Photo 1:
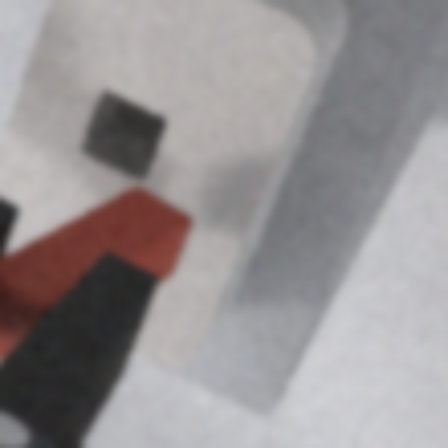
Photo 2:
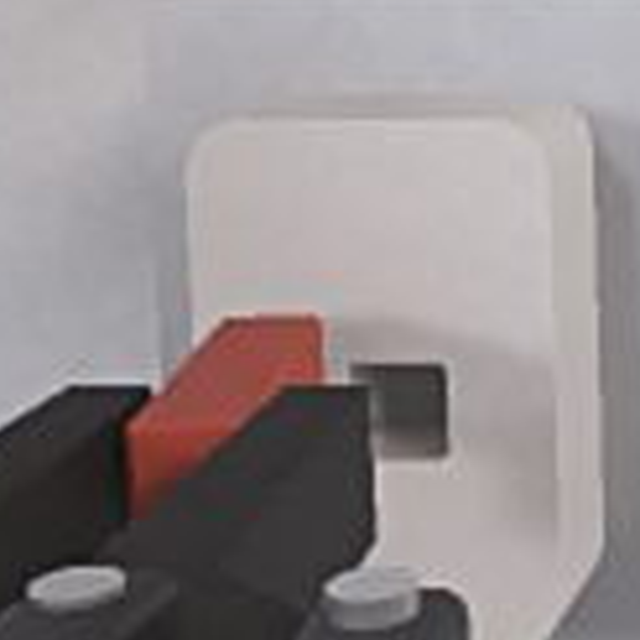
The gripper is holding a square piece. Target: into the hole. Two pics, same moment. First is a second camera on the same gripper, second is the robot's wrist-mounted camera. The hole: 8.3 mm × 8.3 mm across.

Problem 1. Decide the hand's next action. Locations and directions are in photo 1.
Swing the square piece's tail end 9° right and 5° down in the image, pivoting on its leading end. Move the square piece 5 mm left and 9 mm up in the image. Then push it straight in.

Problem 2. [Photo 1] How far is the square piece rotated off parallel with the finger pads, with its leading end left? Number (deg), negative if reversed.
-10
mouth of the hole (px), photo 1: [124, 136]
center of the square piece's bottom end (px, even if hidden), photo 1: [155, 229]
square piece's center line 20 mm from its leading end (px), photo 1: [65, 283]
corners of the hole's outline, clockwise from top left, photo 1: [103, 88], [169, 120], [145, 184], [79, 152]
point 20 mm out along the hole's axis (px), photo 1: [60, 197]
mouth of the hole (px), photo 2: [397, 412]
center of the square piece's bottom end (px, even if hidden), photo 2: [273, 361]
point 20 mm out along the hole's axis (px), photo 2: [316, 482]
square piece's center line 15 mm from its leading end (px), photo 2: [238, 411]
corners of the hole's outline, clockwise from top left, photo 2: [345, 364], [445, 364], [448, 461], [349, 461]
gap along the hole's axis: 6 mm
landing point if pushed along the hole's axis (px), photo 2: [298, 345]
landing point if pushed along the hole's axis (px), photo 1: [171, 211]

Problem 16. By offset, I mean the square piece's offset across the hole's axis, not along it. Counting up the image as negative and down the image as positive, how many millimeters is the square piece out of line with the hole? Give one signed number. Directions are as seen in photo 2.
-6 mm

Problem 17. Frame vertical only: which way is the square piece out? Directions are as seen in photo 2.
Toward the top
